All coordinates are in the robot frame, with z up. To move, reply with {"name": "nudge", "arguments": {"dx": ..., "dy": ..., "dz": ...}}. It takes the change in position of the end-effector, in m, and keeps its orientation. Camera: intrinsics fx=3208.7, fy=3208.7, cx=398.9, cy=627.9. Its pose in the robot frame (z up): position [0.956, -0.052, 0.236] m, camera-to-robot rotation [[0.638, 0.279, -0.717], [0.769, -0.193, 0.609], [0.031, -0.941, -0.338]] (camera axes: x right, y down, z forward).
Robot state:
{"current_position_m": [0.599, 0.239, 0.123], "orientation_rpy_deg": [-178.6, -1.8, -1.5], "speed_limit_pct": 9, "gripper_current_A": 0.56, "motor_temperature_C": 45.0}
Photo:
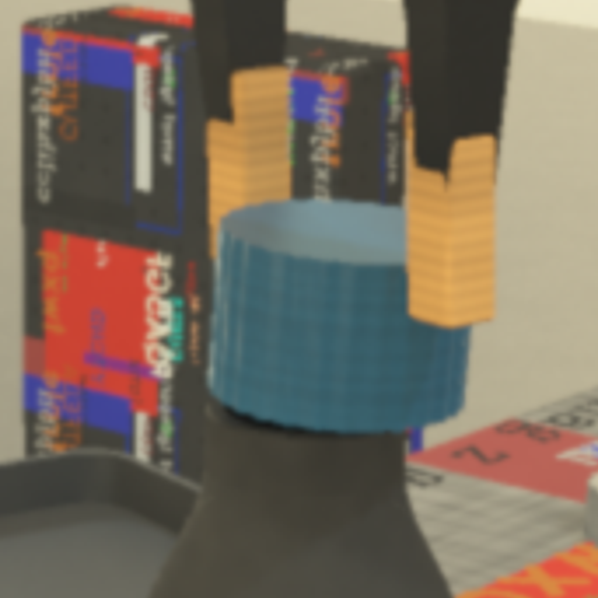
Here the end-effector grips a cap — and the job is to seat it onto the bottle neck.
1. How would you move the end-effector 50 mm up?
{"name": "nudge", "arguments": {"dx": 0.000, "dy": 0.000, "dz": 0.050}}
